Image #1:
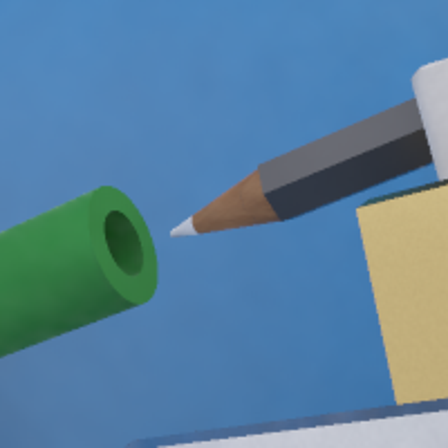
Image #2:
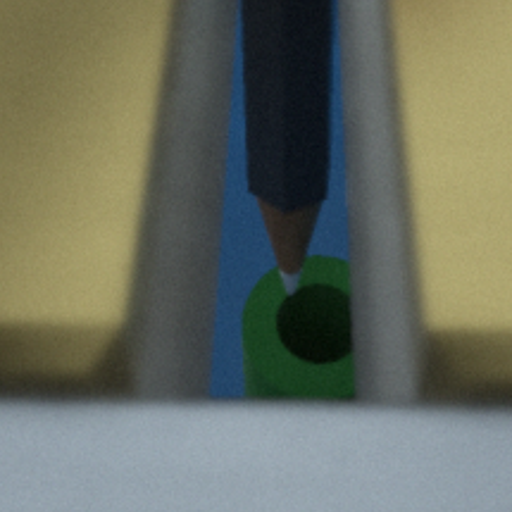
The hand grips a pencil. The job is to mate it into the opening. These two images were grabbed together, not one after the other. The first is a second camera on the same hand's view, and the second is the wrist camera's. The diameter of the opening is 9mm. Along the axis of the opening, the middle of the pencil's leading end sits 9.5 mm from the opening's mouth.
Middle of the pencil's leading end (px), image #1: (171, 234)
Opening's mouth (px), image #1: (124, 242)
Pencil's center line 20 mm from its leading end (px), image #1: (307, 178)
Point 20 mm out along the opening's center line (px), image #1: (247, 191)
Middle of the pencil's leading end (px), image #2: (290, 290)
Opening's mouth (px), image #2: (319, 322)
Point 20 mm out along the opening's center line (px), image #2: (321, 187)
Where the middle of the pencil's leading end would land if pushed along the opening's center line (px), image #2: (290, 350)
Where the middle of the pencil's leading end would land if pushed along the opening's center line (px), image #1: (113, 258)

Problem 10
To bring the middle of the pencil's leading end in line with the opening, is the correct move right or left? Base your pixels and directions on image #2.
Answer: Right

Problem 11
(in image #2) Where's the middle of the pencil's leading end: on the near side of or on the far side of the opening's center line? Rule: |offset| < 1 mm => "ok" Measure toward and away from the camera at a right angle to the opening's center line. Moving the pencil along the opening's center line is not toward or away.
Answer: Near side

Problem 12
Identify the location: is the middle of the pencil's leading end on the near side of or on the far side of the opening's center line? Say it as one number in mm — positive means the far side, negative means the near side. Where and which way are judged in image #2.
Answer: -3.2
